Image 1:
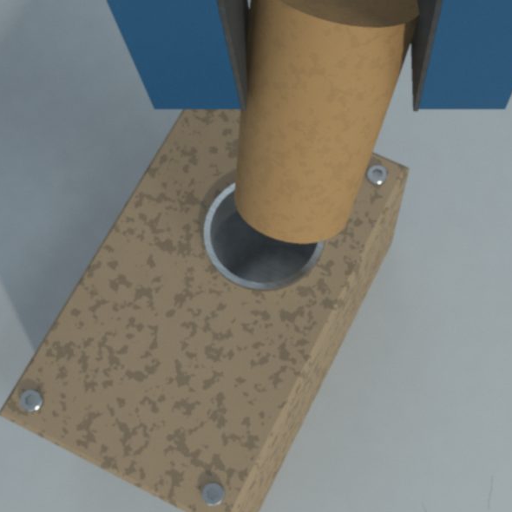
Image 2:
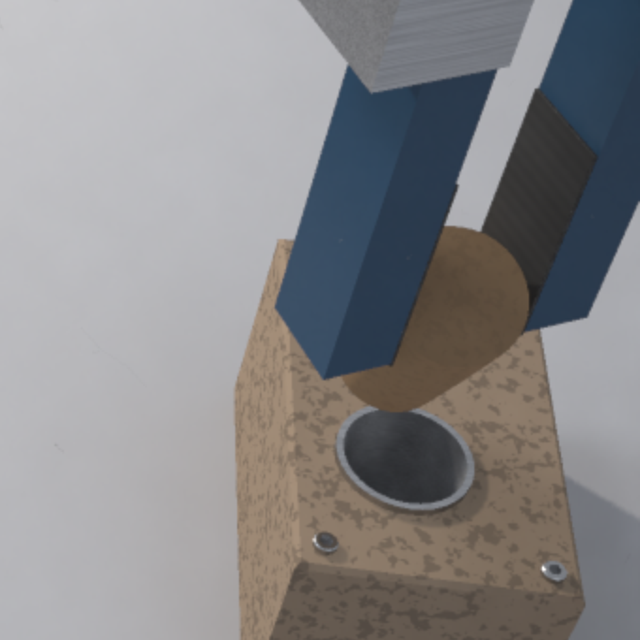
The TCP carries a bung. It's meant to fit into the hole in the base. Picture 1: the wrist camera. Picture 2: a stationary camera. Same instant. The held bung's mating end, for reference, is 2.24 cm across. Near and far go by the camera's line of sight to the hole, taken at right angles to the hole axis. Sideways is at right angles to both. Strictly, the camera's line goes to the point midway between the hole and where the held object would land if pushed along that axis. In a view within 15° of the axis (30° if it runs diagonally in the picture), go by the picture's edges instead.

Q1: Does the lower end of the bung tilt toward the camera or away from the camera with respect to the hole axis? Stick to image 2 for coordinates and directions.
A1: Away
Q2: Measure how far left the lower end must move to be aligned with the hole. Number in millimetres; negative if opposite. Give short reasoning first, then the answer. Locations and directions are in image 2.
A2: Lower end at (392, 355), hole at (405, 455)
Gap along the axis ≈ 24.6 mm
Pushed straight in, it lands at (359, 446)
Its miss has a component of 45.8 px left
Scale that way ≈ 5.51 px/mm
Offset = 45.8 / 5.51 = 8.3 mm
So: -8.3
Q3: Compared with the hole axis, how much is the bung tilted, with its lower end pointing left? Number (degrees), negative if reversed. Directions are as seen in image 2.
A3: 9
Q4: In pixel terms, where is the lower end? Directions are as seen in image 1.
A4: (292, 202)
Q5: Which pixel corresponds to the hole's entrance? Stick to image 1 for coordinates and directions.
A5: (264, 230)
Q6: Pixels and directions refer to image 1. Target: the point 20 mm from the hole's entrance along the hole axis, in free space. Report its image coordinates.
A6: (255, 190)
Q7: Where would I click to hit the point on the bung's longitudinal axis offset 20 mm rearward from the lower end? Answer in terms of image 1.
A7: (313, 105)
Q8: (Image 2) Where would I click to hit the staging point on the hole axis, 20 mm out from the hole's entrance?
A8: (433, 383)
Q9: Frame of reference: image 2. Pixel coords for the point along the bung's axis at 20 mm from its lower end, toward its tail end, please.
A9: (423, 326)
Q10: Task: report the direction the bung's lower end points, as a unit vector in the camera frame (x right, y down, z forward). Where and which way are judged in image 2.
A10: [-0.04, 0.27, 0.96]
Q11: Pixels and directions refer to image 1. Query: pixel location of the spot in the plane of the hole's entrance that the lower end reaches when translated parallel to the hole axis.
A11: (298, 250)
